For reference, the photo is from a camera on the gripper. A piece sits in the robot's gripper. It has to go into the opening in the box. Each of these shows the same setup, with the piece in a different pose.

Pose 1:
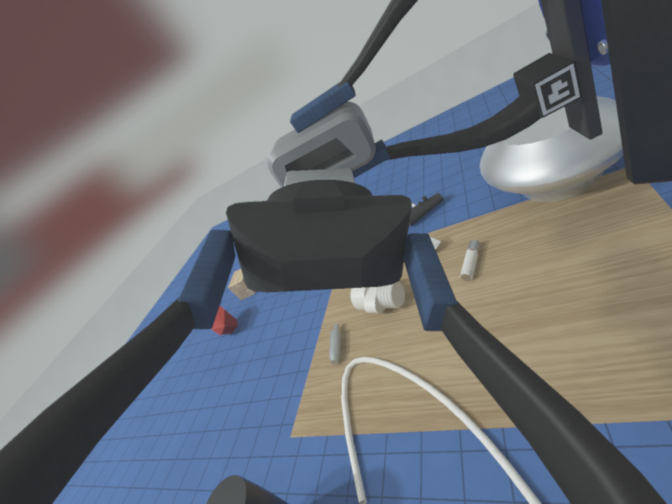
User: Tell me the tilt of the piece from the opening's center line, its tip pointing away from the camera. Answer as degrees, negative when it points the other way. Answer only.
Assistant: -3

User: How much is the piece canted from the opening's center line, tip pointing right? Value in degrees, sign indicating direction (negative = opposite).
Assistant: -3

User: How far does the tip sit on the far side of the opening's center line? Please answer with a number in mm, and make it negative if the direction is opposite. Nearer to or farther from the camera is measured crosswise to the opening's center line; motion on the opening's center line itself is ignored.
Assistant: +1

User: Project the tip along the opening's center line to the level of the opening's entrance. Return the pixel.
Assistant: (321, 164)

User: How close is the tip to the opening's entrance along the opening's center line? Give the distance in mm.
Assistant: 17 mm

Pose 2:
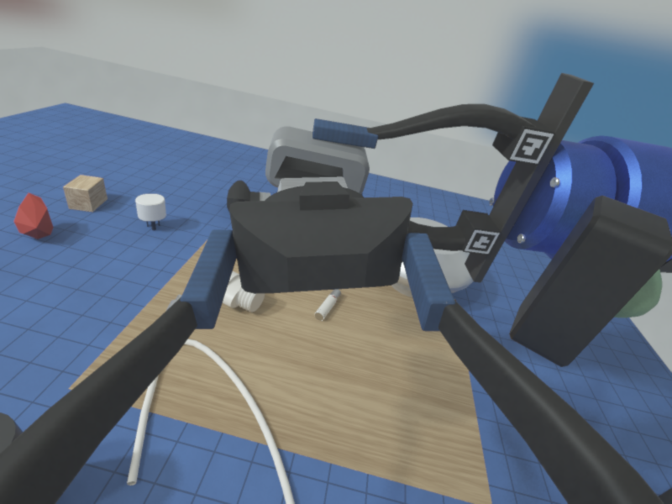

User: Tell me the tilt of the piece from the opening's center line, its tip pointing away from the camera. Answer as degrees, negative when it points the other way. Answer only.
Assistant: +1

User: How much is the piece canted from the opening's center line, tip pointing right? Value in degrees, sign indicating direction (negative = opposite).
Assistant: -6

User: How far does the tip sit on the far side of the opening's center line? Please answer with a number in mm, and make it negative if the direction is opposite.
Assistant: -3

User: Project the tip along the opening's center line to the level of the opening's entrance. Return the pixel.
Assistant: (313, 168)

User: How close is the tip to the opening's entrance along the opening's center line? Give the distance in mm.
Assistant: 21 mm

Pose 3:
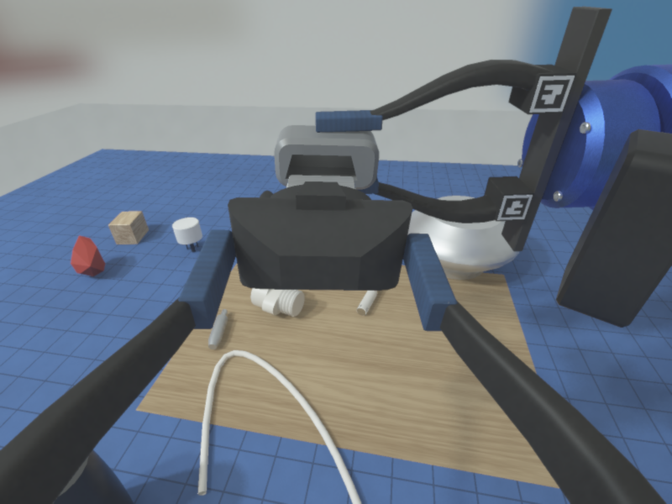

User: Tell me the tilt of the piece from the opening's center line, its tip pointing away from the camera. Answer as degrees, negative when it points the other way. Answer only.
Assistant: 0

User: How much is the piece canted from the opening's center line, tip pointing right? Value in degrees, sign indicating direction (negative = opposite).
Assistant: 0

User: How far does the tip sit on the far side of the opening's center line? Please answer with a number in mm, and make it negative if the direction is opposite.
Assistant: 0

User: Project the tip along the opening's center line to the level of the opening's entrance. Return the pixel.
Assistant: (321, 167)

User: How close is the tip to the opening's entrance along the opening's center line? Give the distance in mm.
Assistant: 21 mm
